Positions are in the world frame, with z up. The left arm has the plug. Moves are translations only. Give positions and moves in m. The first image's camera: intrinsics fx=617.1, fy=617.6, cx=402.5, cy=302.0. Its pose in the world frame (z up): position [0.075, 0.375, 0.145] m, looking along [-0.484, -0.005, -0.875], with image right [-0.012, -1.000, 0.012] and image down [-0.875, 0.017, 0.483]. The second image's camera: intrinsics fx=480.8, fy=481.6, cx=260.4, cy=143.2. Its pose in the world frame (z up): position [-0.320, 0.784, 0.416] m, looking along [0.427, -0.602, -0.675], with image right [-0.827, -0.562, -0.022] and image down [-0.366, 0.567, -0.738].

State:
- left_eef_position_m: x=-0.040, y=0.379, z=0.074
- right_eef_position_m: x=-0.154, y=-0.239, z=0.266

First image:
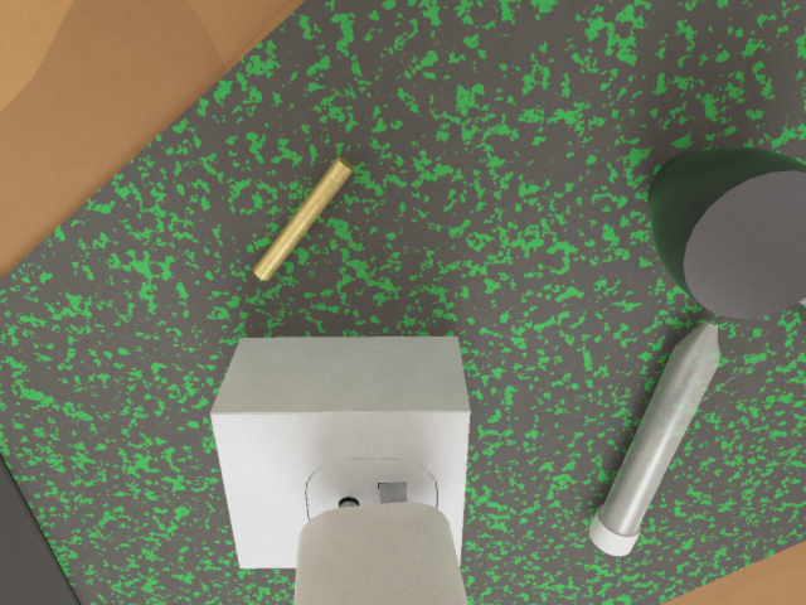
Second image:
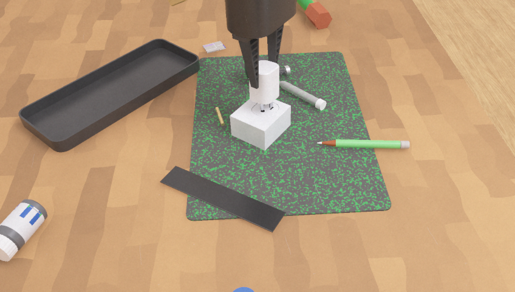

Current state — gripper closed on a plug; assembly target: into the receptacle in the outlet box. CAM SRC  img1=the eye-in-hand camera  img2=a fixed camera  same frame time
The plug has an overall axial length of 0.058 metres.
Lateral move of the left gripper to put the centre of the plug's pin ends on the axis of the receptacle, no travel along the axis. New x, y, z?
x=-0.041, y=0.379, z=0.074
